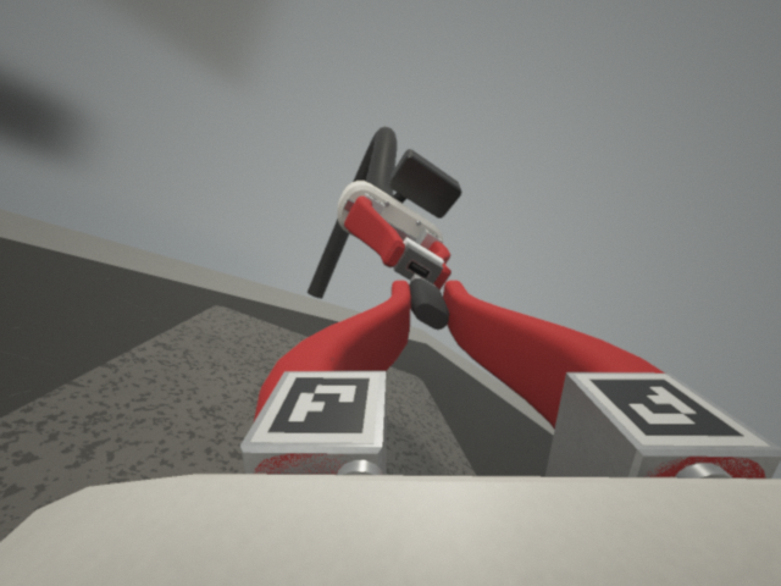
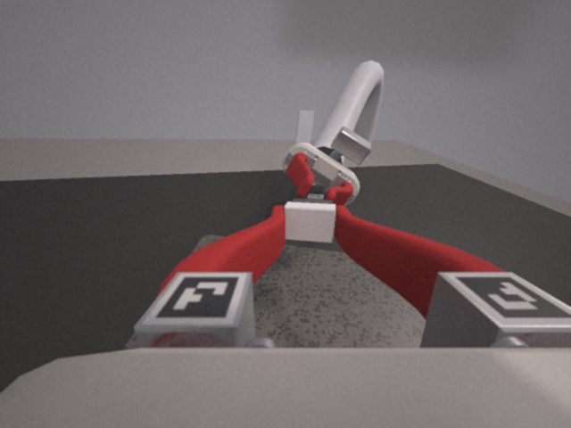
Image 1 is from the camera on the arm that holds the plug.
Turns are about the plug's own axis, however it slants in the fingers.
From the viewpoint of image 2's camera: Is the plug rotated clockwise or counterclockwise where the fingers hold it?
Counterclockwise
